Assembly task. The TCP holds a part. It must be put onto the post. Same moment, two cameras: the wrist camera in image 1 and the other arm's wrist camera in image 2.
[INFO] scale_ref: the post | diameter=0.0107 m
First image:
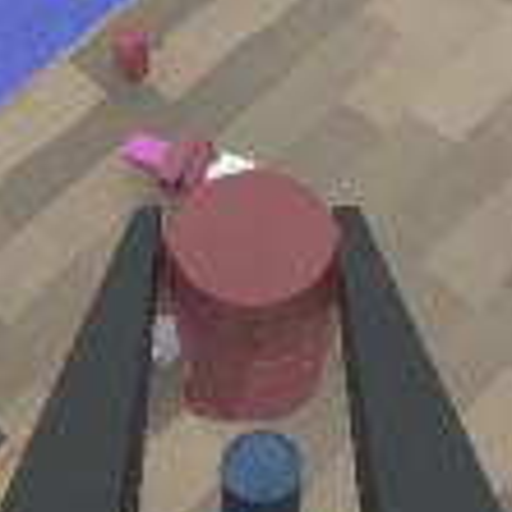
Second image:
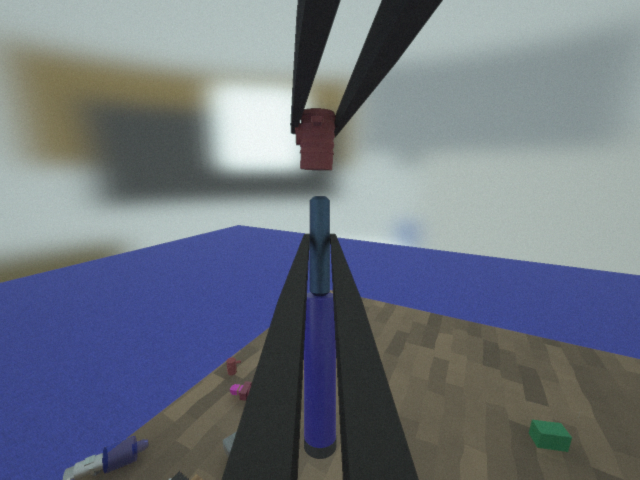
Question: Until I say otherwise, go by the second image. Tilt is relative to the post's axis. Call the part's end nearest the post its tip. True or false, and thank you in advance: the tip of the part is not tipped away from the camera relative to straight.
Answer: False
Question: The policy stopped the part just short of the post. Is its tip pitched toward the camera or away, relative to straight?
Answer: Its tip is pitched away from the camera.
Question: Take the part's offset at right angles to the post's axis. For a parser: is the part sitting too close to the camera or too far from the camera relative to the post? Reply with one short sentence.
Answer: It is too far from the camera.
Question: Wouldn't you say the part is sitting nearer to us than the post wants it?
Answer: No
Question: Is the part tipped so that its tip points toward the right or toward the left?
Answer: Its tip points toward the left.
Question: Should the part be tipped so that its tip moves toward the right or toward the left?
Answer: Its tip should move toward the right.
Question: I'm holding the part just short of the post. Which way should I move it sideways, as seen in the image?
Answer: Right.
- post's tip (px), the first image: (261, 456)
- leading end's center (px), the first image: (255, 360)
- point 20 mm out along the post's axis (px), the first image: (261, 363)
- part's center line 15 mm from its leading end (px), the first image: (254, 299)
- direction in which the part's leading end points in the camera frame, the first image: [0.01, 0.55, 0.83]
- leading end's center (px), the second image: (316, 169)
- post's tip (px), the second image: (319, 196)
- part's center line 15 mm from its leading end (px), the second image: (317, 139)
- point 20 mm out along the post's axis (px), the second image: (319, 157)
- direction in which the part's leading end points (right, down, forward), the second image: [-0.03, 0.98, 0.20]
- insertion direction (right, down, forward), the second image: [0.00, 1.00, 0.04]
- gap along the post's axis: 15 mm
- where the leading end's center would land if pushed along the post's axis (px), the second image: (316, 197)
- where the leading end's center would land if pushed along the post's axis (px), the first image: (255, 427)
